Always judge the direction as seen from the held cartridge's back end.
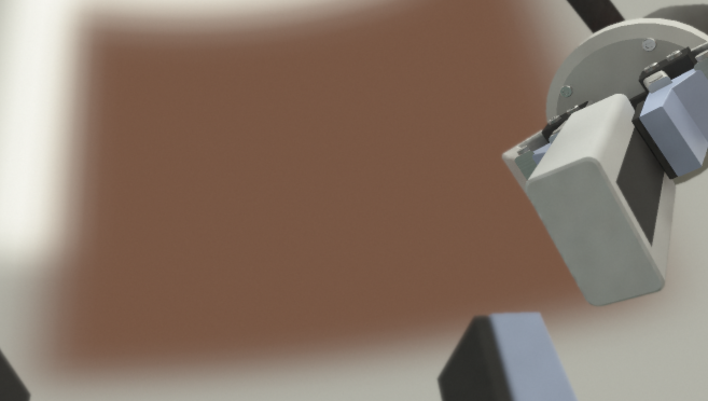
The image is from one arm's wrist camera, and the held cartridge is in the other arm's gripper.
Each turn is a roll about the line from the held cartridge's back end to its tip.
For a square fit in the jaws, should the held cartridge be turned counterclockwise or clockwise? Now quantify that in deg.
clockwise, 4°
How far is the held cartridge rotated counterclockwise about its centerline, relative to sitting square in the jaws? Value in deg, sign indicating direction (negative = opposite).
4
